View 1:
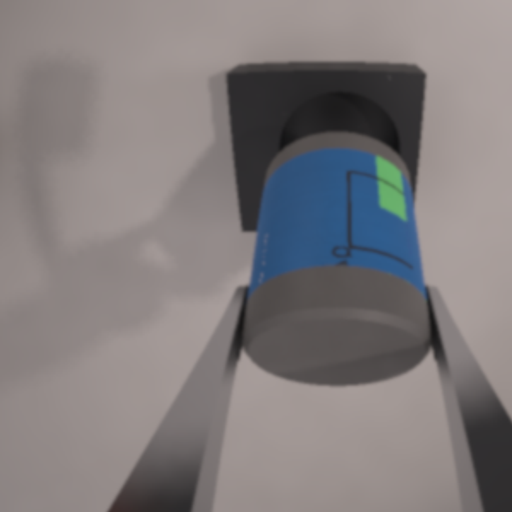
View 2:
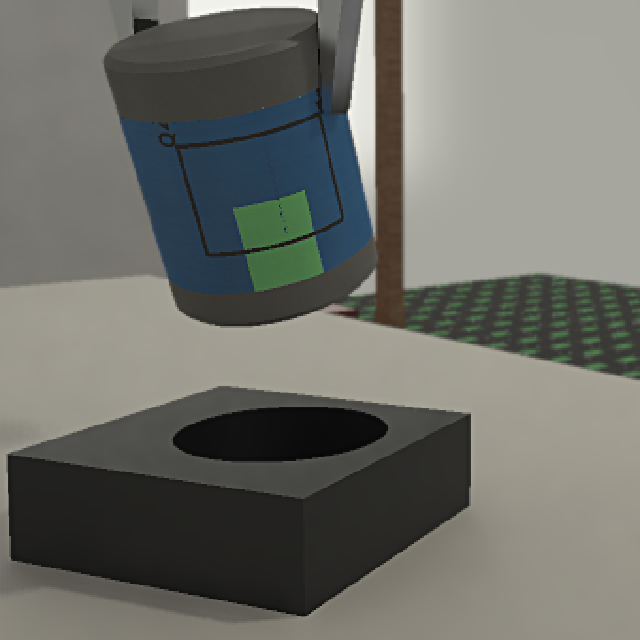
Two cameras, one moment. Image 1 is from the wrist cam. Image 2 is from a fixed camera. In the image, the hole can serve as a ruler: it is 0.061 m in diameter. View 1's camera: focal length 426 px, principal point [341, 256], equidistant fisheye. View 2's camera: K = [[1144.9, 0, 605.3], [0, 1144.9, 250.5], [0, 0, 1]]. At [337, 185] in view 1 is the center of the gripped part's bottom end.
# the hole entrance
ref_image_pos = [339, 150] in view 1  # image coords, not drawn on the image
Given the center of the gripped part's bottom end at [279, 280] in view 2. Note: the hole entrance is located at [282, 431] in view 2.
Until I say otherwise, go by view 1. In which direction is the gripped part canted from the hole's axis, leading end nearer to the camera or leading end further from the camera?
Nearer
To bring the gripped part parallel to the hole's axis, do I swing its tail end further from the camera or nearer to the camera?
Nearer
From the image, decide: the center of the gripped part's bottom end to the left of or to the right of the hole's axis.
Left
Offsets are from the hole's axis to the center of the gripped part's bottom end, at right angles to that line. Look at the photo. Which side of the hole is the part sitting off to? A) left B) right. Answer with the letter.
A
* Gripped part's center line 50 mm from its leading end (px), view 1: [337, 292]
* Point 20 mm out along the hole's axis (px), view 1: [339, 165]
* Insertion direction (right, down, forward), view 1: [-0.01, -0.56, 0.83]
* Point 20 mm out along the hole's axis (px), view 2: [281, 365]
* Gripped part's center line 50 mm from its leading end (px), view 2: [237, 118]
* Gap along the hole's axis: 44.7 mm
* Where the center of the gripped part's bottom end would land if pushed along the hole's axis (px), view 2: [282, 430]
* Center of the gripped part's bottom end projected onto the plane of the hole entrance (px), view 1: [337, 148]
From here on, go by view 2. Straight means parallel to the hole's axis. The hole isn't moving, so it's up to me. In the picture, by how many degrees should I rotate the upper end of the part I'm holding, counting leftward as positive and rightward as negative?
-12°
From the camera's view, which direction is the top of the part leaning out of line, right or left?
Left
